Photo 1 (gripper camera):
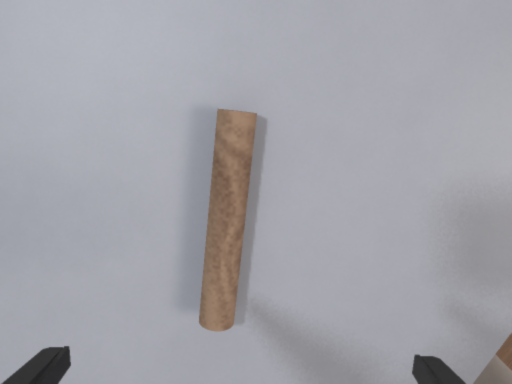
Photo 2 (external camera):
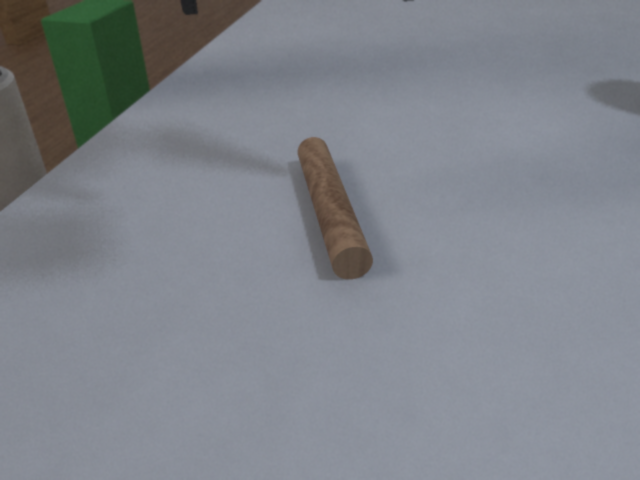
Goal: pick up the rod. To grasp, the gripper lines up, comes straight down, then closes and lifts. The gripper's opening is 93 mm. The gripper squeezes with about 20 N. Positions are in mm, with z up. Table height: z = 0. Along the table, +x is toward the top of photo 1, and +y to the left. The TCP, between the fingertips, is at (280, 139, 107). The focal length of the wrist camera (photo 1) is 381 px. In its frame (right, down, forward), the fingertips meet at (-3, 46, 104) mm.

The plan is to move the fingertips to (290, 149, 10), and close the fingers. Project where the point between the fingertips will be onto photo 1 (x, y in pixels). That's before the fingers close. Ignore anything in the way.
(228, 219)

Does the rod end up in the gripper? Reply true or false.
true

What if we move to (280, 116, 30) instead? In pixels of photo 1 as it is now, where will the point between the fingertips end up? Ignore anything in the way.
(295, 252)

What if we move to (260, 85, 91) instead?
(409, 377)

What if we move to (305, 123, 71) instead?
(290, 227)

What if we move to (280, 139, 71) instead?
(245, 295)

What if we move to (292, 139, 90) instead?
(244, 287)

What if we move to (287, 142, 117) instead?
(229, 360)

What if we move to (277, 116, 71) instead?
(309, 300)

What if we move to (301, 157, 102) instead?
(179, 277)
